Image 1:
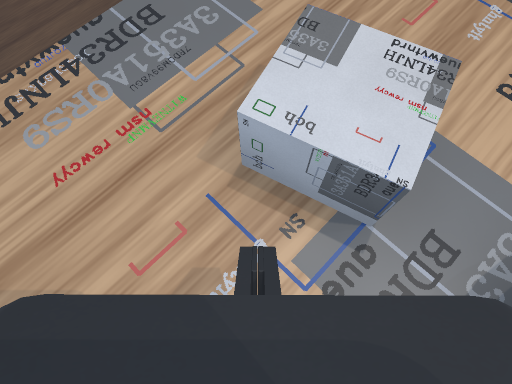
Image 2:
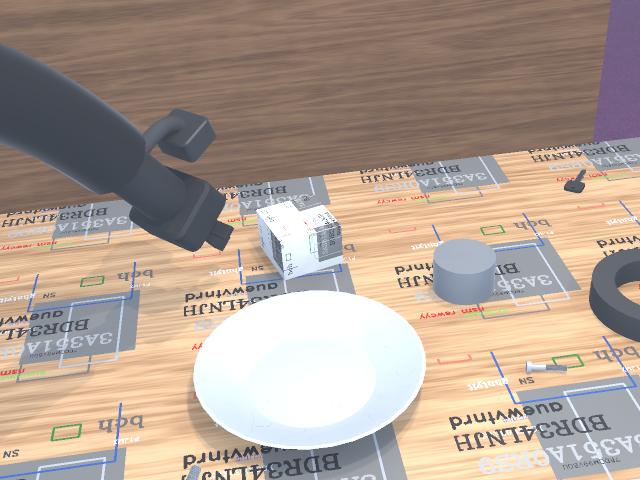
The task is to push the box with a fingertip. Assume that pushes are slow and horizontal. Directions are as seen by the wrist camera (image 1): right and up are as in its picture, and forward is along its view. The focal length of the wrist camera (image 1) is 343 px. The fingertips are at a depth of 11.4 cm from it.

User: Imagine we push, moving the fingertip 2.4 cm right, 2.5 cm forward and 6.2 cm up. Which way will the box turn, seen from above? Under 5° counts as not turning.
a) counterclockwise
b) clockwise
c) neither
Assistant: b

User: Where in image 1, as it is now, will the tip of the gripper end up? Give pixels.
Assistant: (317, 100)
